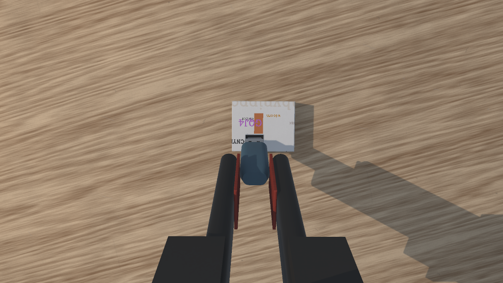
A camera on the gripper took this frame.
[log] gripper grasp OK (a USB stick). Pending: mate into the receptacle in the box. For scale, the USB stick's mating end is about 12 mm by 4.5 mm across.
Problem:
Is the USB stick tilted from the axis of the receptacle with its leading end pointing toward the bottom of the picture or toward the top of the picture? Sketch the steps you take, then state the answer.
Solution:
Leading end at (254,141)
50 mm back along its center line: (254,175)
If it were straight, that would be at (254,149)
The difference has a component of 26.6 px toward the bottom of the picture
At about 1.87 px/mm, that's 26.6 / 1.87 = 14.2 mm
Its rear end leans asin(14.2 / 50) = 16° that way, so its leading end points toward the top of the picture
So: up
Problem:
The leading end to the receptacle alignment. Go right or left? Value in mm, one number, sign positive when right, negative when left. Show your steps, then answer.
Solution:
Leading end at (254,141), receptacle at (254,138)
Gap along the axis ≈ 9.0 mm
Pushed straight in, it lands at (254,140)
Its miss has a component of 0.6 px left
Scale that way ≈ 1.45 px/mm
Offset = 0.6 / 1.45 = 0.4 mm
So: 0.4
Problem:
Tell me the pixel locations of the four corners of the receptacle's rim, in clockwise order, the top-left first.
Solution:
(245,134), (263,134), (263,141), (245,141)
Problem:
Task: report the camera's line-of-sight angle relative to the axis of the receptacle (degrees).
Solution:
4 degrees
